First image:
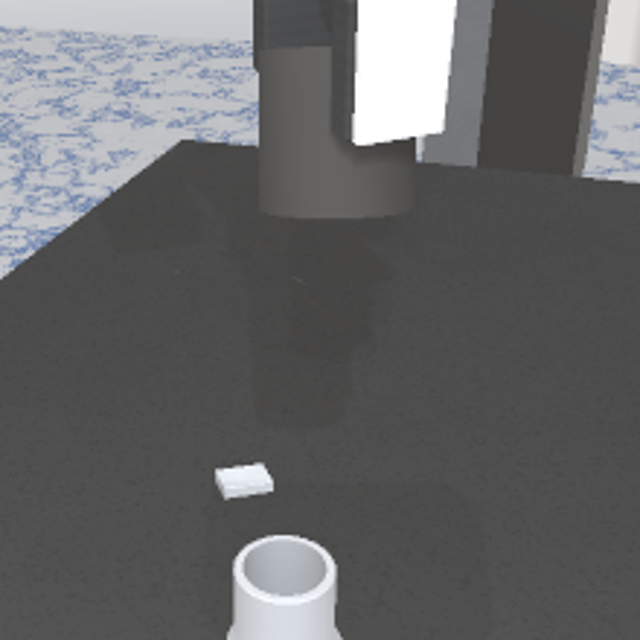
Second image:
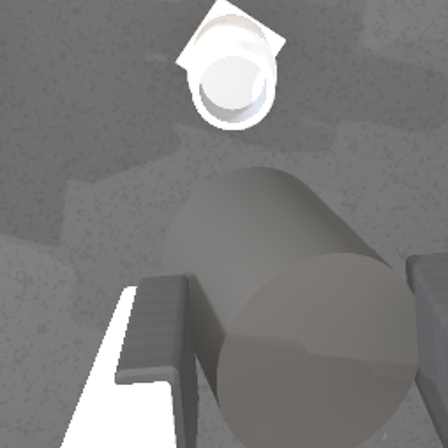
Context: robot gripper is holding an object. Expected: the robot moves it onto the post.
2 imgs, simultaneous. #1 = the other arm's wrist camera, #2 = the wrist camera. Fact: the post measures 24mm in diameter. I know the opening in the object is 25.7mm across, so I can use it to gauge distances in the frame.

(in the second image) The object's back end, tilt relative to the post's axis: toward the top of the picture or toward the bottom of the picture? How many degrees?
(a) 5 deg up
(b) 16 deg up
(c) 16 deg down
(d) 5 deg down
d

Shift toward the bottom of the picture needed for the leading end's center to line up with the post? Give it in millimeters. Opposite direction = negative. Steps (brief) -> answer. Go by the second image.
Leading end at (247, 250), post at (233, 89)
Gap along the axis ≈ 89.2 mm
Pushed straight on, it lands at (237, 125)
Its miss has a component of 36.2 px toward the bottom of the picture
Scale that way ≈ 3.44 px/mm
Offset = 36.2 / 3.44 = 10.5 mm
=> -10.5

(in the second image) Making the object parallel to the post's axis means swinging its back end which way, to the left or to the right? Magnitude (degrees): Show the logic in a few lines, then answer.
Leading end at (247, 250)
30 mm back along its center line: (319, 353)
If it were straight, that would be at (254, 339)
The difference has a component of 66.5 px to the right
At about 7.4 px/mm, that's 66.5 / 7.4 = 9.0 mm
Its back end leans asin(9.0 / 30) = 17° that way, so its leading end points to the left
=> Left, 17 deg

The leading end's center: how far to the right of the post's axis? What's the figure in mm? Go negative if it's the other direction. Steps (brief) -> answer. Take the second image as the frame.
Leading end at (247, 250), post at (233, 89)
Gap along the axis ≈ 89.2 mm
Pushed straight on, it lands at (237, 125)
Its miss has a component of 4.3 px to the right
Scale that way ≈ 3.48 px/mm
Offset = 4.3 / 3.48 = 1.2 mm
=> 1.2
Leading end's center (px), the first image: (335, 211)
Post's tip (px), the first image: (284, 567)
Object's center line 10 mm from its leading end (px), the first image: (336, 160)
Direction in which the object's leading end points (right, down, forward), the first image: [0.03, 0.98, 0.22]
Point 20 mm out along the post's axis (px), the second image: (234, 104)
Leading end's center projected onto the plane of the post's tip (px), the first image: (325, 556)
